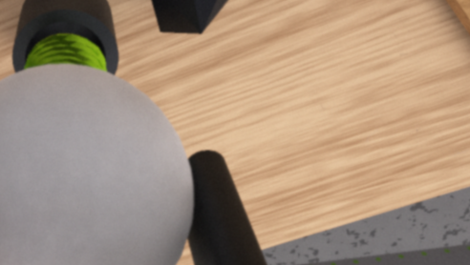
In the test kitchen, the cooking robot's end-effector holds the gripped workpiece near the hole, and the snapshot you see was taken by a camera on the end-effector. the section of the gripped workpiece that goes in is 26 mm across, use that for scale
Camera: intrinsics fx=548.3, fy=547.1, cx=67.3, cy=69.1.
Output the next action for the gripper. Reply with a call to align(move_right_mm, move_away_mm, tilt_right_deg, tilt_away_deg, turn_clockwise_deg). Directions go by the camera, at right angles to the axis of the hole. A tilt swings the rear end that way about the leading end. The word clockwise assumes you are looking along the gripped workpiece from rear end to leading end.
align(-0.1, 0.3, 0, 0, 0)
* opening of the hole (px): (65, 59)
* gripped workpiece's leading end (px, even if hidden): (65, 68)
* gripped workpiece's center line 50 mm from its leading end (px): (63, 166)
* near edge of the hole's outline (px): (66, 21)
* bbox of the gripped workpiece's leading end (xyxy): [28, 34, 102, 99]
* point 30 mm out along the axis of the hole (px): (64, 107)
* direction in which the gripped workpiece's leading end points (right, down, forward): [0.01, -0.47, 0.88]
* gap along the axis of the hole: 0.70 cm
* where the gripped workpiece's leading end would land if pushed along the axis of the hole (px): (65, 58)
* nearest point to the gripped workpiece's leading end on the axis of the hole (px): (65, 69)
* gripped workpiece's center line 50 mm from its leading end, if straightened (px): (63, 166)
